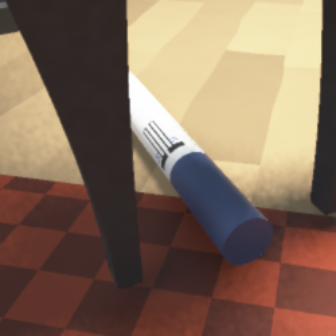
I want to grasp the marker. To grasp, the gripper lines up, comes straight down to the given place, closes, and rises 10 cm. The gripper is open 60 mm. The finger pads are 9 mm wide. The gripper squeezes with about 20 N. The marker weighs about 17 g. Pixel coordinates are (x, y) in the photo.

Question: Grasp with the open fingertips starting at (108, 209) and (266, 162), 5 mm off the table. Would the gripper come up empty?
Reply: No
